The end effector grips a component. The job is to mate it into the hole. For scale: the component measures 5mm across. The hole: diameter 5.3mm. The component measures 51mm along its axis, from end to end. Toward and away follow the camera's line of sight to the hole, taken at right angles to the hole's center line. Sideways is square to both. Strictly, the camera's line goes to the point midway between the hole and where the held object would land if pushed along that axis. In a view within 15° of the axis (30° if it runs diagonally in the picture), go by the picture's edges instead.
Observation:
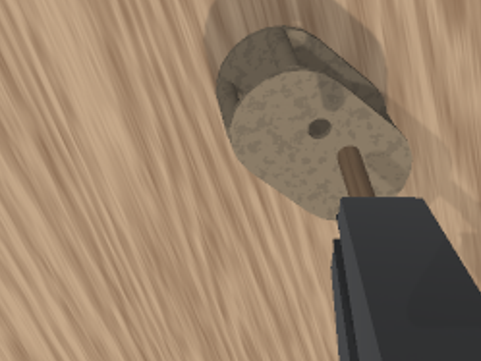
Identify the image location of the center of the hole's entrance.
[319, 128]
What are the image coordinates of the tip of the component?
[348, 155]
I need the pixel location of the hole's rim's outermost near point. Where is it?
[315, 119]
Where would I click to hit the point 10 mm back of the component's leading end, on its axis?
[357, 182]
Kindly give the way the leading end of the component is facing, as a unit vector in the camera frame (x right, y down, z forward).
[-0.04, -0.62, 0.78]
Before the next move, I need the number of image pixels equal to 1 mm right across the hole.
4.6
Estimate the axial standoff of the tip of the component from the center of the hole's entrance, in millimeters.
11.2 mm
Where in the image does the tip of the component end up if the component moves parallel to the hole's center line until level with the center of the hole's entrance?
[336, 128]
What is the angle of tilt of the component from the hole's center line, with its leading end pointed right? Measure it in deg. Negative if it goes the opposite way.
3
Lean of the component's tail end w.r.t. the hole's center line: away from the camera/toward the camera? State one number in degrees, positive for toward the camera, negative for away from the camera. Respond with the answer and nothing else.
2
